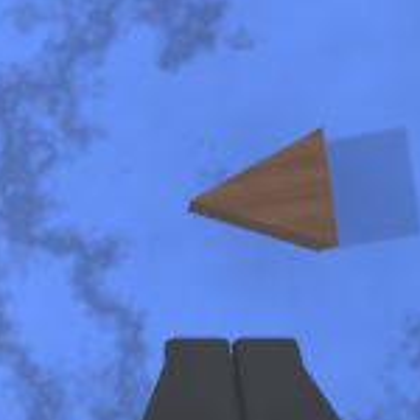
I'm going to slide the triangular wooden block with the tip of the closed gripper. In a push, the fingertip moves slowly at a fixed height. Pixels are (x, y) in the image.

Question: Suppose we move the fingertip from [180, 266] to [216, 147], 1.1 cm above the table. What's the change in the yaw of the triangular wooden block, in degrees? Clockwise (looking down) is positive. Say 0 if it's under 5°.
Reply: 60
